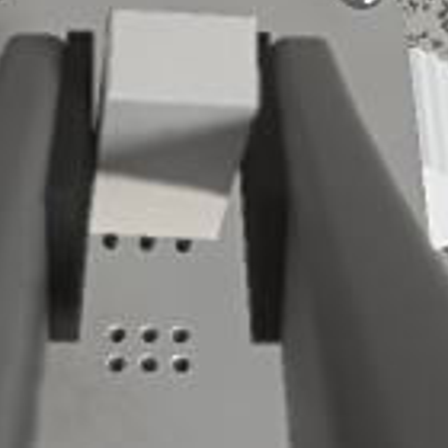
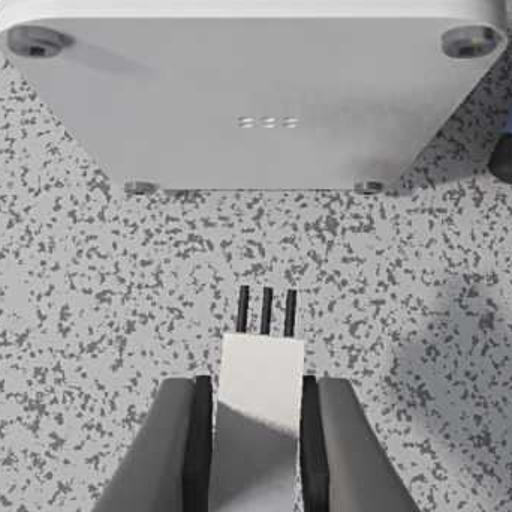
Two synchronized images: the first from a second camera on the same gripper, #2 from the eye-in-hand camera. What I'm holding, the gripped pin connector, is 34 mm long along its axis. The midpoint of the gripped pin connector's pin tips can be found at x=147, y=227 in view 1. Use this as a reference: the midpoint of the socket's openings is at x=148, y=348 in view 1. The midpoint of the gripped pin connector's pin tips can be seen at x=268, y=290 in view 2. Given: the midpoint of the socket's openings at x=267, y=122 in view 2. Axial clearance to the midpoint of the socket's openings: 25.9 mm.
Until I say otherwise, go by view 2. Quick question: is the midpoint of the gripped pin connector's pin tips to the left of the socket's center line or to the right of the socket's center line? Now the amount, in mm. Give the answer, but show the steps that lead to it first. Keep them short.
Leading end at x=268, y=290, socket at x=267, y=122
Gap along the axis ≈ 25.9 mm
Pushed straight in, it lands at x=267, y=122
Its miss has a component of 0.3 px right
Scale that way ≈ 6.38 px/mm
Offset = 0.3 / 6.38 = 0.0 mm
Answer: 0.0 mm

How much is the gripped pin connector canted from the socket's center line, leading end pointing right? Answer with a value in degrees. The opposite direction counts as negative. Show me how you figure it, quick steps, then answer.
Leading end at x=268, y=290
20 mm back along its center line: x=256, y=431
If it were straight, that would be at x=268, y=431
The difference has a component of 12.1 px left
At about 7.02 px/mm, that's 12.1 / 7.02 = 1.7 mm
Its tail end leans asin(1.7 / 20) = 5° that way, so its leading end points right
Answer: 5

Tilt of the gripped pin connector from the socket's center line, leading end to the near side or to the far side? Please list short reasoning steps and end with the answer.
If it were straight, the gripped pin connector would be seen about 86° from end-on
It's seen about 79° from end-on
Its tail end leans 86 - 79 = 7° to the near side, so its leading end points to the far side
Answer: Far side
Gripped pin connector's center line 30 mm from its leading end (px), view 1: x=177, y=77
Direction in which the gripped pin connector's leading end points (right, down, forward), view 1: [-0.10, 0.51, 0.86]
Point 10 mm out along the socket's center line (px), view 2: x=267, y=185
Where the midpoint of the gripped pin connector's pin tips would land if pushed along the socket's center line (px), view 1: x=148, y=348
